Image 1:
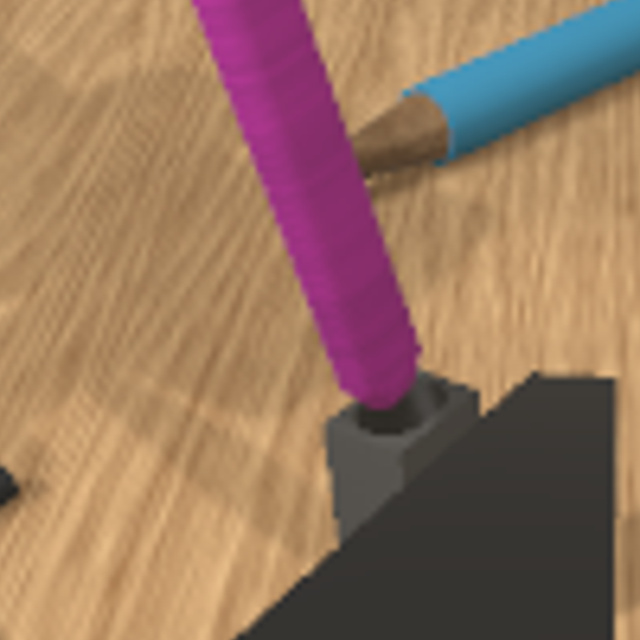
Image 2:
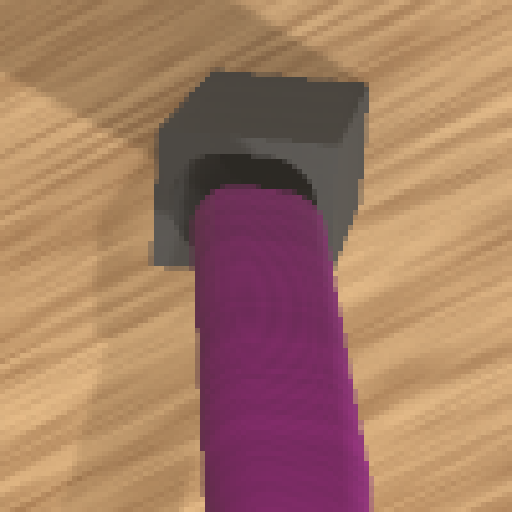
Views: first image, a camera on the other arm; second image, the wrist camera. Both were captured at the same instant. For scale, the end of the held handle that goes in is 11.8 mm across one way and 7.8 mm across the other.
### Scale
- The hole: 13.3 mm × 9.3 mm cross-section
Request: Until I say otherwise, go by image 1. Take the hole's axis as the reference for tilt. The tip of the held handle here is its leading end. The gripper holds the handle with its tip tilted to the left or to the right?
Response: The tip is tilted to the right.
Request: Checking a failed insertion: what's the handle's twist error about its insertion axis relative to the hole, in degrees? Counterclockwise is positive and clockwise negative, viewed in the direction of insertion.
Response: -3.6°
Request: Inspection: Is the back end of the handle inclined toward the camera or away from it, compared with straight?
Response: The back end is inclined 1.8° toward the camera.
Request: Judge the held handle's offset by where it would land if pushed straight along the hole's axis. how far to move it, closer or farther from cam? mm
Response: farther, 1.0 mm
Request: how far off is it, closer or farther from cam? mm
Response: closer, 1.0 mm
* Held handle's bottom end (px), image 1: (389, 391)
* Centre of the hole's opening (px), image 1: (401, 406)
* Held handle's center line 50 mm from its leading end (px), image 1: (259, 32)
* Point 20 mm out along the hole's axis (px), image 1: (385, 268)
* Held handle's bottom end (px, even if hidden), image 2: (257, 217)
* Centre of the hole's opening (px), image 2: (243, 206)
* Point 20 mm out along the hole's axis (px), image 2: (216, 250)
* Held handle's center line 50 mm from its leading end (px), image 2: (281, 436)
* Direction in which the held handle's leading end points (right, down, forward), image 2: [-0.09, -0.50, 0.86]
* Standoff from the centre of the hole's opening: 3.0 mm
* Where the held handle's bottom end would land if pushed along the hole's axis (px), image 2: (260, 211)
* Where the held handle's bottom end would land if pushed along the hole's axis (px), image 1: (391, 412)
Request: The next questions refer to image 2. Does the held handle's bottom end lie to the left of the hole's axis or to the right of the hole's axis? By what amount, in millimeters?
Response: Right, 1.5 mm
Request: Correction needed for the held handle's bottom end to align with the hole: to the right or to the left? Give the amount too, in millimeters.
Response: Left, 1.5 mm
